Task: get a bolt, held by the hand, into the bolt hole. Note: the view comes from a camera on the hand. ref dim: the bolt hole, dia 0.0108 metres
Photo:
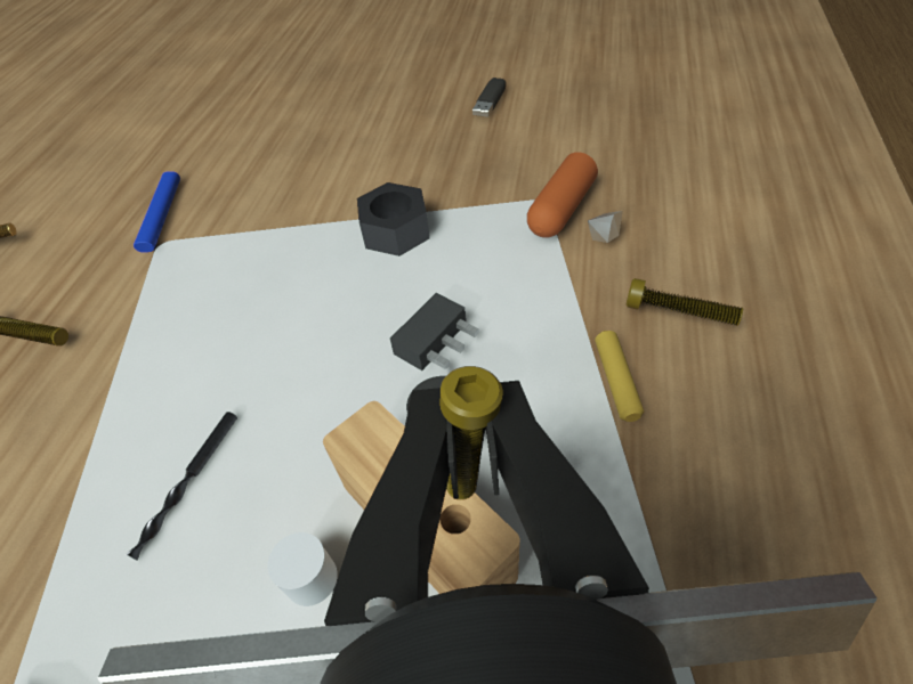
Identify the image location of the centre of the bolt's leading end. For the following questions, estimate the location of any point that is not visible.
(461, 486)
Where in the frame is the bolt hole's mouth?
(455, 519)
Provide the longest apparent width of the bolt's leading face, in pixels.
30
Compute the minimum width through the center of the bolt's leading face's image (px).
28
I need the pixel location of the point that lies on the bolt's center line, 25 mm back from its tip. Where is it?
(465, 447)
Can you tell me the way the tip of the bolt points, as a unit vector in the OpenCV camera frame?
[-0.06, 0.63, 0.77]
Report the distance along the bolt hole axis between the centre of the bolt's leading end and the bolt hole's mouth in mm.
22.1 mm
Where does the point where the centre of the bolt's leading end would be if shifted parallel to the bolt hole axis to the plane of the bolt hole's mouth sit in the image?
(464, 513)
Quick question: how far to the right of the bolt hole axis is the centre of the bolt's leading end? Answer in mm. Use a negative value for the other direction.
+3.5
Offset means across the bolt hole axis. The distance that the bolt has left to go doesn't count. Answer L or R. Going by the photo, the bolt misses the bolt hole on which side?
R
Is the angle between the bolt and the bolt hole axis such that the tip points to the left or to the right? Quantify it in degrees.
6 degrees left
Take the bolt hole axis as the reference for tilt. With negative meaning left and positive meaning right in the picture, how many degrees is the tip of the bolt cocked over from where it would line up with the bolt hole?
-6°
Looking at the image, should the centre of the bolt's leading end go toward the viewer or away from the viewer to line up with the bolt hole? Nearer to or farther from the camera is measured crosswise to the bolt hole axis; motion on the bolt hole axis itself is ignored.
toward
